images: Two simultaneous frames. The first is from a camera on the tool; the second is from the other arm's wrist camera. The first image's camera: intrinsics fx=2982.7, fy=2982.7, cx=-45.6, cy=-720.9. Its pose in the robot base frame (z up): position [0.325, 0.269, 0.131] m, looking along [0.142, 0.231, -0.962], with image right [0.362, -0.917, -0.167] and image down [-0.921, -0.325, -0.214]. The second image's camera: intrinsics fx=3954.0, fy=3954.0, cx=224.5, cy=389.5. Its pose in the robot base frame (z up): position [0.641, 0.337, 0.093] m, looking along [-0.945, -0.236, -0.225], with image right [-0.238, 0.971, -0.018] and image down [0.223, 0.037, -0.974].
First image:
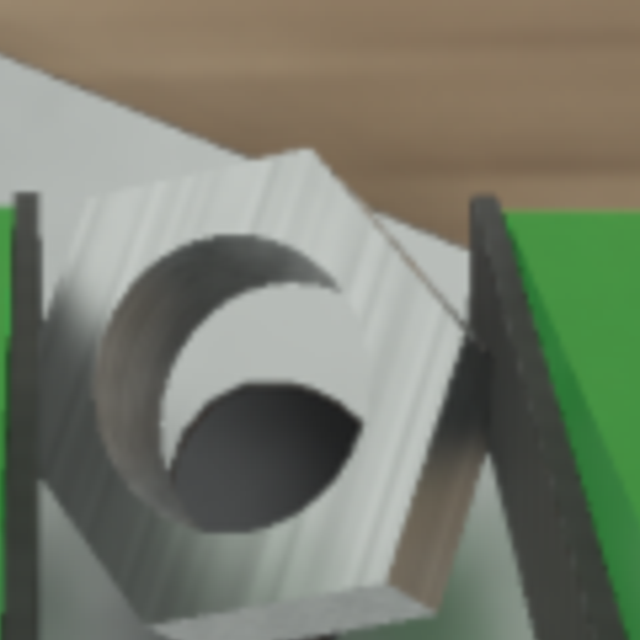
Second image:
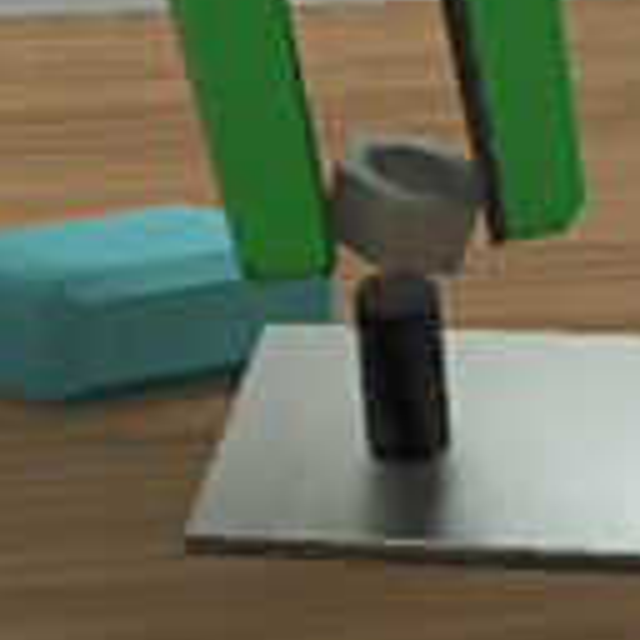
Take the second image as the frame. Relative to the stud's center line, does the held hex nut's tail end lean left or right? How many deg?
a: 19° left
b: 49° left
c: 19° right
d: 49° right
c
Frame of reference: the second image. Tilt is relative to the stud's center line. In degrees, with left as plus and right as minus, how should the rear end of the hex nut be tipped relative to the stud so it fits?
+19°
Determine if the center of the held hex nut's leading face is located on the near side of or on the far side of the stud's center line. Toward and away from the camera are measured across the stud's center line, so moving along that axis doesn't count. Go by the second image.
Near side
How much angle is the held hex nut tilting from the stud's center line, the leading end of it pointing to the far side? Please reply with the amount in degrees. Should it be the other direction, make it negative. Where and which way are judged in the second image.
-3
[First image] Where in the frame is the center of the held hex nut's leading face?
(290, 423)
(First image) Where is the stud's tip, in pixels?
(281, 497)
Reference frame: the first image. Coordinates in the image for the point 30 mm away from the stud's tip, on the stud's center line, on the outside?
(356, 292)
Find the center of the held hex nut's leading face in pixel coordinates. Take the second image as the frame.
(393, 236)
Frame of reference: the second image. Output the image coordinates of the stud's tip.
(395, 291)
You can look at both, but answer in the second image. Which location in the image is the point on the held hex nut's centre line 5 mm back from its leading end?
(408, 186)
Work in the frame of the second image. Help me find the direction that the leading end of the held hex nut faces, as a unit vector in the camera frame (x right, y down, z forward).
[-0.23, 0.84, 0.48]
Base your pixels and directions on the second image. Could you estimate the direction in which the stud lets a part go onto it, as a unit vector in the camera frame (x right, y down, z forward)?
[0.10, 0.84, 0.54]
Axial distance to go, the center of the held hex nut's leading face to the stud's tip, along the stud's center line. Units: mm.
6.3 mm
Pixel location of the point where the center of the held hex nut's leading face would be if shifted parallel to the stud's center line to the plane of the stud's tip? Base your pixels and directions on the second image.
(399, 298)
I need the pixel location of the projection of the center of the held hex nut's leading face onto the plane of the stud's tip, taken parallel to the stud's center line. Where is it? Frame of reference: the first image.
(278, 459)
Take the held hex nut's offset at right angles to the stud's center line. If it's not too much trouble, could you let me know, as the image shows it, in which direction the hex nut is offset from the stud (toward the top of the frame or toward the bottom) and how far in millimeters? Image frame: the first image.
Toward the top of the frame, 1.2 mm
